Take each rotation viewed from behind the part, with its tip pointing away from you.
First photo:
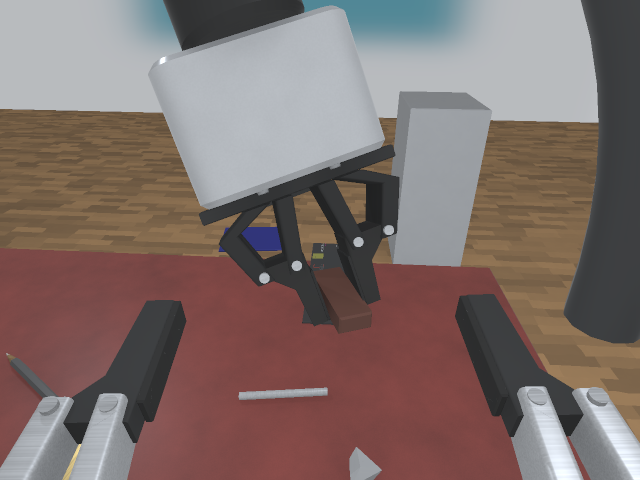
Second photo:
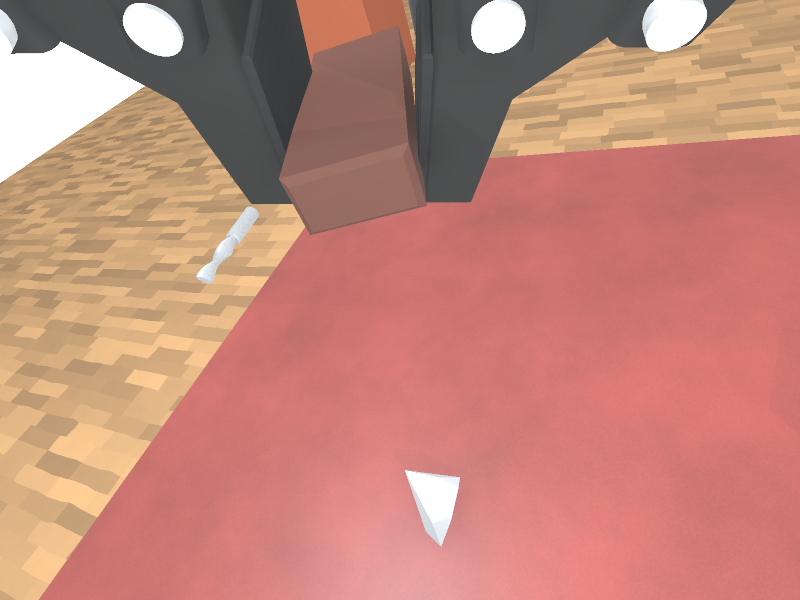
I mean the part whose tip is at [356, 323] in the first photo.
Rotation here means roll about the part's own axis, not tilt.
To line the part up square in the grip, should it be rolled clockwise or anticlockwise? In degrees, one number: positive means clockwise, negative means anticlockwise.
+15
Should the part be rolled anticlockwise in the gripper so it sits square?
No
